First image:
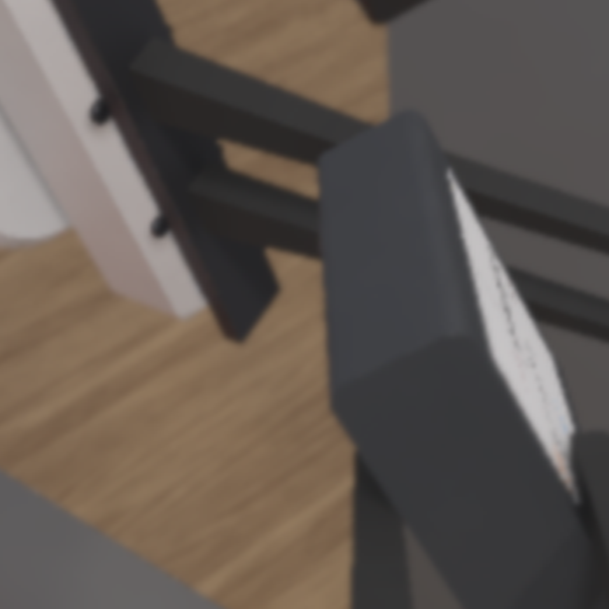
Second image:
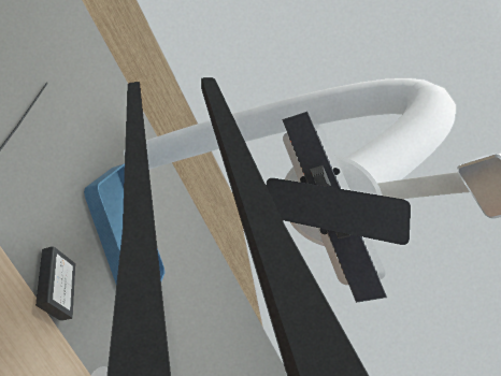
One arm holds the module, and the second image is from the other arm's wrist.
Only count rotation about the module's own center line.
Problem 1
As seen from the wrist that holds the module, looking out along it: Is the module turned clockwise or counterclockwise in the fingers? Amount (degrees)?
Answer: counterclockwise, 26°
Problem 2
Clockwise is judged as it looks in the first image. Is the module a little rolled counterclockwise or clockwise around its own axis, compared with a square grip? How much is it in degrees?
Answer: counterclockwise, 26°
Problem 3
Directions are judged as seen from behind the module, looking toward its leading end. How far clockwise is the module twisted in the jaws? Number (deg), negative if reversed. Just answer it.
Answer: -26
